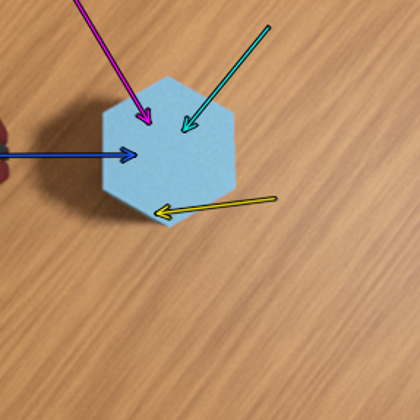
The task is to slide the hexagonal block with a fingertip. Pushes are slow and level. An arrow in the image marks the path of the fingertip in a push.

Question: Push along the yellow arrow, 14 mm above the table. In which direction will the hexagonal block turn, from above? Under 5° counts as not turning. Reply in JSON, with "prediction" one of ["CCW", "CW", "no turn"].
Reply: {"prediction": "CW"}
